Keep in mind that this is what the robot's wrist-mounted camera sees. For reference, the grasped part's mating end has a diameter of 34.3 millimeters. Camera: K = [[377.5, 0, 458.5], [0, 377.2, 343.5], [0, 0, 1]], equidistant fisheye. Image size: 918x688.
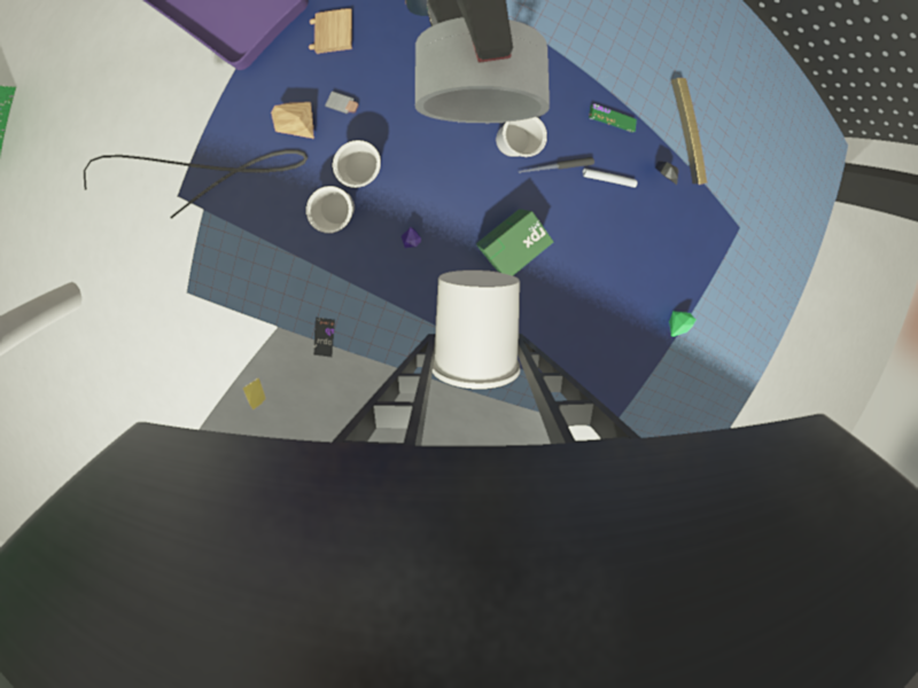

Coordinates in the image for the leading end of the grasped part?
(479, 278)
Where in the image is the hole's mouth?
(482, 107)
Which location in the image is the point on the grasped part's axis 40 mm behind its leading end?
(475, 363)
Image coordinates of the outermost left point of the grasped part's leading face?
(439, 276)
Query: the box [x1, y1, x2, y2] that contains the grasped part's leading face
[439, 270, 519, 287]
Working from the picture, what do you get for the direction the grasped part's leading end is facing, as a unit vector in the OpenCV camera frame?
[0.02, -0.93, -0.38]
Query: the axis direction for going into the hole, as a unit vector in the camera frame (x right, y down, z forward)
[0.00, -0.95, -0.33]
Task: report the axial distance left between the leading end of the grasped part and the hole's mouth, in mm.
64.5 mm
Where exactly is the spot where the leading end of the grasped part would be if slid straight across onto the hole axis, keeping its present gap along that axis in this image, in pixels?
(481, 293)
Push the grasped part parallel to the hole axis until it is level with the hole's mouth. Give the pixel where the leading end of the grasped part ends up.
(479, 128)
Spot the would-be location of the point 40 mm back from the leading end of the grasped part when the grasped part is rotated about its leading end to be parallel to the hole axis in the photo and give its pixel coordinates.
(477, 364)
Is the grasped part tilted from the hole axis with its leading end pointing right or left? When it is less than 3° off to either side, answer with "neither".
neither
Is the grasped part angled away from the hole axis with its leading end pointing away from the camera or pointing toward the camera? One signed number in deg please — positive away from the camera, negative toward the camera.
-3
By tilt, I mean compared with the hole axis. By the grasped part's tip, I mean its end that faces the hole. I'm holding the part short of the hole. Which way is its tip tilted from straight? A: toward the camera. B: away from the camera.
A
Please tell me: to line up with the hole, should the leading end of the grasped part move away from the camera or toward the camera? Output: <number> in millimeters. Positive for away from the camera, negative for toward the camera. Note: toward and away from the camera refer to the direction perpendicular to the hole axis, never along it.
-32.6
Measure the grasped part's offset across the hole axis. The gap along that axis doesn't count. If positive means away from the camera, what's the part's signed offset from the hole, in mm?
+32.6 mm
